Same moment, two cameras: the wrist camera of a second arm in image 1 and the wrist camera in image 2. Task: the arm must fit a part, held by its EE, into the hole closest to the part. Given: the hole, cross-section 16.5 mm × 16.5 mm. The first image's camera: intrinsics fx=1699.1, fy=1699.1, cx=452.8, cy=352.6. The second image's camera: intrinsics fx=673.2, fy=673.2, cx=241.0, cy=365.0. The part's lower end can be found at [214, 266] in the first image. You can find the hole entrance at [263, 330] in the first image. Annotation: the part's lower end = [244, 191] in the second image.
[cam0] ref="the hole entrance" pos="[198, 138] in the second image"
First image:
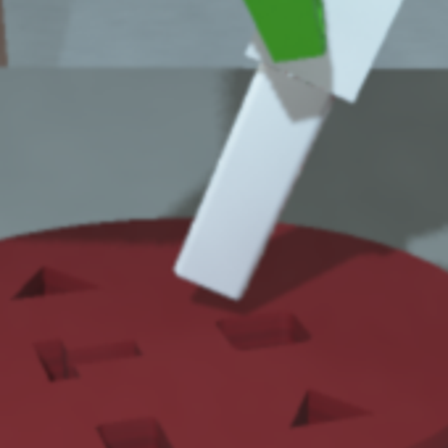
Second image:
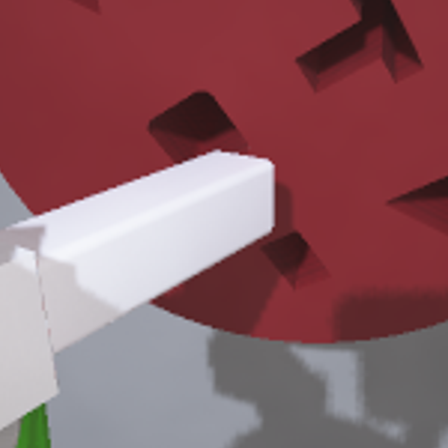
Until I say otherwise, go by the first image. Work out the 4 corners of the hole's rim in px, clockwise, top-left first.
[212, 320], [290, 309], [315, 340], [235, 352]
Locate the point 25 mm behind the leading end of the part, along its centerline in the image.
[252, 182]
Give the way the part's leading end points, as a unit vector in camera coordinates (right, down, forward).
[-0.38, 0.62, 0.69]
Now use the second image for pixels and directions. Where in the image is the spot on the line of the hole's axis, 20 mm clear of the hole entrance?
[178, 199]
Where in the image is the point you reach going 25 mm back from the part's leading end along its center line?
[163, 228]
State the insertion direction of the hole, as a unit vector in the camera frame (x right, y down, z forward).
[0.15, -0.78, 0.61]
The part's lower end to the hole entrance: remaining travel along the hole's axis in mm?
11 mm
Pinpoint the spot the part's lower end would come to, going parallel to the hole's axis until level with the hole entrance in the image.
[252, 157]
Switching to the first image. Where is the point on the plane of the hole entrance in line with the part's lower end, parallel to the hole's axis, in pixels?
[216, 317]
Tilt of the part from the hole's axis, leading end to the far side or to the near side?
far side
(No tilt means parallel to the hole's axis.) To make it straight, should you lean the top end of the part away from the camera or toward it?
away
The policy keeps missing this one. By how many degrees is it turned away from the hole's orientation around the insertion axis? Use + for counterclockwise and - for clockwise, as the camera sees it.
-28°
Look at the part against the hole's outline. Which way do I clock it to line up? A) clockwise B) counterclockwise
B
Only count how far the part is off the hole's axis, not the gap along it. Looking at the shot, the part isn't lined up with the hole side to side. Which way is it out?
Left
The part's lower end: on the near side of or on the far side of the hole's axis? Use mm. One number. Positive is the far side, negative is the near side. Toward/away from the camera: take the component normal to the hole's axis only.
7
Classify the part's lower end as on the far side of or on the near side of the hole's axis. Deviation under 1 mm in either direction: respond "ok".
far side
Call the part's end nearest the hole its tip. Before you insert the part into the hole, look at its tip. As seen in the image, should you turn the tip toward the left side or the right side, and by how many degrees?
The right side, 18 degrees
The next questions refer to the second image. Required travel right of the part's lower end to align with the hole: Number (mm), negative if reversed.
-12
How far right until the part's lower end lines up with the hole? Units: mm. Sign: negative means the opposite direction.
-12
